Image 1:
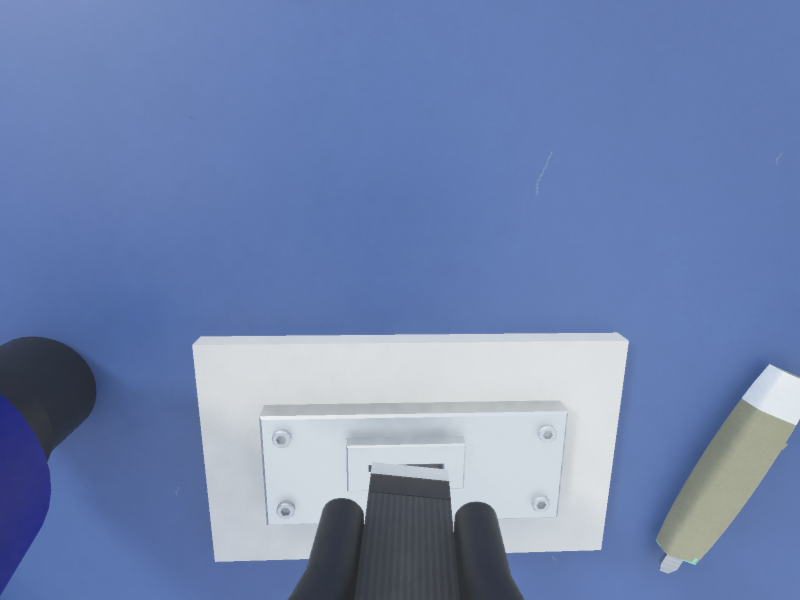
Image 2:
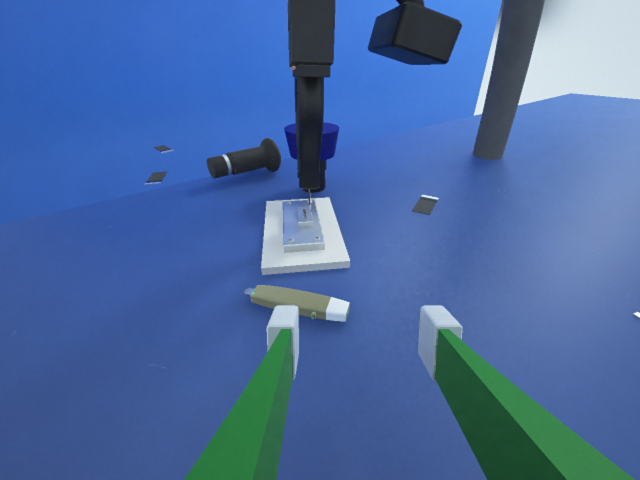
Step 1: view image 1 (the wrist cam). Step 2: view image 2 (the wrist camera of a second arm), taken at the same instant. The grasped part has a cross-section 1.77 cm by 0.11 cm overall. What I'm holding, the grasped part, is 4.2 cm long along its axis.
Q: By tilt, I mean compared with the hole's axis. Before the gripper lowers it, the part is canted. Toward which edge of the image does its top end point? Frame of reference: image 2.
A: Left

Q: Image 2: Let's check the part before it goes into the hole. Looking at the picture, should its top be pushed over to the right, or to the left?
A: Right

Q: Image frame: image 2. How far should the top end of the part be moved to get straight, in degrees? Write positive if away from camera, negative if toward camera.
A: -4°

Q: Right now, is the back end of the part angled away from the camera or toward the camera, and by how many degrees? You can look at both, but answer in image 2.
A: Away from the camera, 4 degrees

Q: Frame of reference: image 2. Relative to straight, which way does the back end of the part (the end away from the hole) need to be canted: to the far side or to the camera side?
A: Camera side

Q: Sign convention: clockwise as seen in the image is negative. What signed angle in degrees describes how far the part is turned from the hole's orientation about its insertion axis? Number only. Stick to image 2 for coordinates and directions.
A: -5

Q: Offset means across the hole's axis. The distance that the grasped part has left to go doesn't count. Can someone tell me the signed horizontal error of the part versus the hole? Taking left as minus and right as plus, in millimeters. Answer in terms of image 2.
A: +5 mm

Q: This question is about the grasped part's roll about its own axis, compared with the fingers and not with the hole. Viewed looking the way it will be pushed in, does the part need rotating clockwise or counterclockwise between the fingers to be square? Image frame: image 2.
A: counterclockwise
